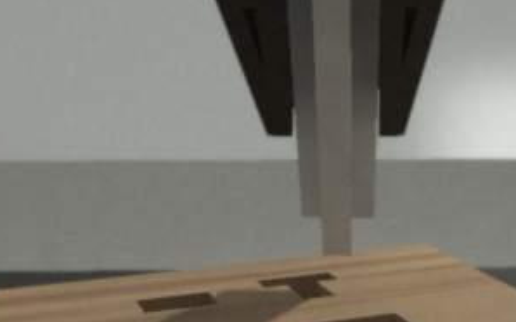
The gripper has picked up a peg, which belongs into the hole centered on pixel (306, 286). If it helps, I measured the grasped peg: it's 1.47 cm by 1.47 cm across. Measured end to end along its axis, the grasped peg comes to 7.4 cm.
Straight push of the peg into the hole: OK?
No. Swing the peg's top 33° away from the camera, pivoting on its lower end. Twist it 23° counterclockwise, as seen from its top. Shift the peg 6.5 mm left and 10.9 mm toward the camera. Then slide it straight in.
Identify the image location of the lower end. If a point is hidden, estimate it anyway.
(337, 228)
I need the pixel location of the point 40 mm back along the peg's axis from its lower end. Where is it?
(334, 49)
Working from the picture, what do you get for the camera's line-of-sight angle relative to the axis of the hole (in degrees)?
74°
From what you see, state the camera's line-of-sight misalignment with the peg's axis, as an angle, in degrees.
44°
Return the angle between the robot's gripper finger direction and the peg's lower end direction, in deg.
8°
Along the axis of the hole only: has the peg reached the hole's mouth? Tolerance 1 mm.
no
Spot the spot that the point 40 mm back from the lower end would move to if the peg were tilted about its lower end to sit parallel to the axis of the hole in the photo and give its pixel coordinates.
(334, 4)
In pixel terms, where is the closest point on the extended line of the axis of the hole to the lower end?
(304, 241)
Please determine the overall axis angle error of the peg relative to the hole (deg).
33°
